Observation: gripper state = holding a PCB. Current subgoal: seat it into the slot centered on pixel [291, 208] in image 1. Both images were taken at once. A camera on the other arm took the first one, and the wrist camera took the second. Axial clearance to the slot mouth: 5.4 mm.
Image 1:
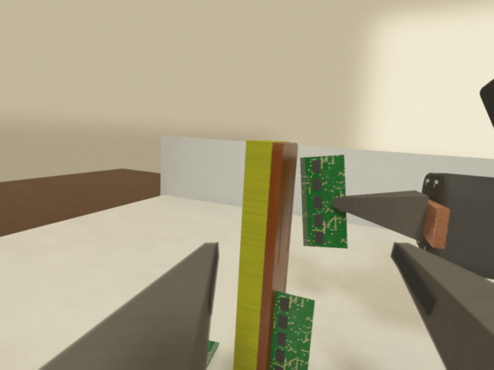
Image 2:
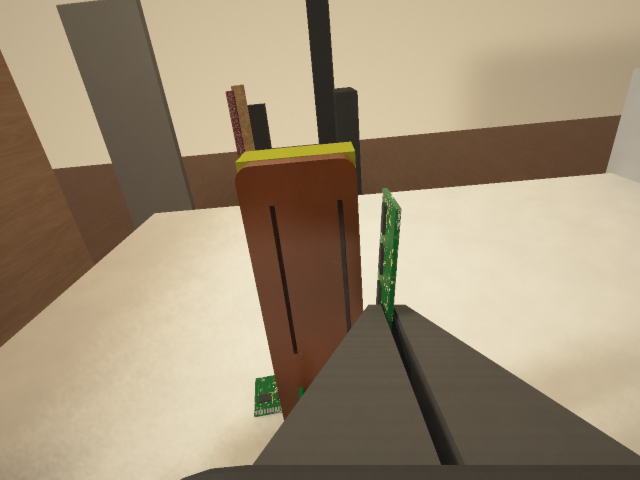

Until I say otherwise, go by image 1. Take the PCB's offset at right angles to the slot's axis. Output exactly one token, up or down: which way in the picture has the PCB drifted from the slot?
up
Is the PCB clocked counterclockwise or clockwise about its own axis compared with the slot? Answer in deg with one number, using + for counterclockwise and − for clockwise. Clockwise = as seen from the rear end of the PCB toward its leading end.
-5
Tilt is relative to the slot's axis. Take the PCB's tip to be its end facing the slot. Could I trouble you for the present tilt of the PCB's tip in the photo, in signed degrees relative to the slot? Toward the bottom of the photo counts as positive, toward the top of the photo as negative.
+8°
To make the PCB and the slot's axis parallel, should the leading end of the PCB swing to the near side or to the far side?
near side
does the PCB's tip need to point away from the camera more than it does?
no
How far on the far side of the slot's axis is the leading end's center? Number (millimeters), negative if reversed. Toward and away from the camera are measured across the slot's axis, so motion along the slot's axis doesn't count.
11.7
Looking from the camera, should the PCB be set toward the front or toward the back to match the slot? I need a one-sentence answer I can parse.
It should be set toward the front.
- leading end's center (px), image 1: (301, 201)
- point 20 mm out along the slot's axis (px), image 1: (316, 212)
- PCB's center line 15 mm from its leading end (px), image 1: (320, 201)
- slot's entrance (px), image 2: (345, 283)
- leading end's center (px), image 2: (379, 280)
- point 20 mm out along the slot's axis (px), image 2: (349, 314)
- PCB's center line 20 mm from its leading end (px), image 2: (384, 304)
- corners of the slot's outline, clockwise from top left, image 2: (337, 203), (342, 202), (352, 347), (348, 348)
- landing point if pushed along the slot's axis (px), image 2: (377, 272)
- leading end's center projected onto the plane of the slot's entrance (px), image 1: (295, 200)
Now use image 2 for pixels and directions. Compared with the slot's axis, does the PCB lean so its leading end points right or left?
right
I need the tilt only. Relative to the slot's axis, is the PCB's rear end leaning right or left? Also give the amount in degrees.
2° left
